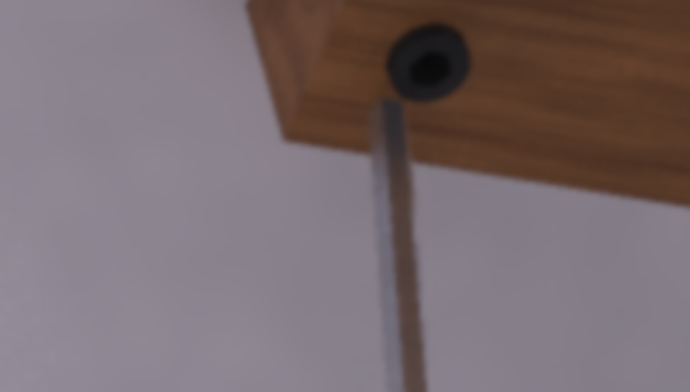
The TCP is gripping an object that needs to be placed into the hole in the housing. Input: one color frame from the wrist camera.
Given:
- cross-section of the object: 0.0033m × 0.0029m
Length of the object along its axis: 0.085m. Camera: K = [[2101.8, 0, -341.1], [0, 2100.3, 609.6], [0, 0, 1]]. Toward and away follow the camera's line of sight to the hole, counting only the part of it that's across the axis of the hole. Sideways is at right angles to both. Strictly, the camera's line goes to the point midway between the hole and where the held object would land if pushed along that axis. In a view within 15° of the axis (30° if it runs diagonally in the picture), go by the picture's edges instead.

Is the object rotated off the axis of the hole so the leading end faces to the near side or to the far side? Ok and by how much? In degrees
7° to the far side
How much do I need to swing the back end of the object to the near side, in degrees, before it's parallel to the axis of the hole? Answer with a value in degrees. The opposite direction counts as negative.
-7
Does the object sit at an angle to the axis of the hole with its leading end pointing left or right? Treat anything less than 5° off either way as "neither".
Right
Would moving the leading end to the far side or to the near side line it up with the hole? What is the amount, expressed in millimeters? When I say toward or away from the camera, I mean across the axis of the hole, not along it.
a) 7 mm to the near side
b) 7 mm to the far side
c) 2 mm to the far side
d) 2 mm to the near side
d
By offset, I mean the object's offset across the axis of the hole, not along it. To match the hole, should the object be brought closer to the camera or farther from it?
Closer
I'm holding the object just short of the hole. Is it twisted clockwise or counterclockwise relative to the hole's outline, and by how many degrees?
Counterclockwise, 10 degrees.
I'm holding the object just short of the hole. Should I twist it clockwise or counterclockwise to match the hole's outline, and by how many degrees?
Clockwise, 10 degrees.
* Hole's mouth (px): (430, 69)
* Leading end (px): (387, 113)
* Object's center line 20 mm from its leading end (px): (397, 239)
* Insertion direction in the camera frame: [0.04, -0.73, 0.69]
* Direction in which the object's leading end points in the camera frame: [0.21, -0.68, 0.71]
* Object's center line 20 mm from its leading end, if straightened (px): (435, 252)
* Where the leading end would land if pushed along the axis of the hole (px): (386, 111)
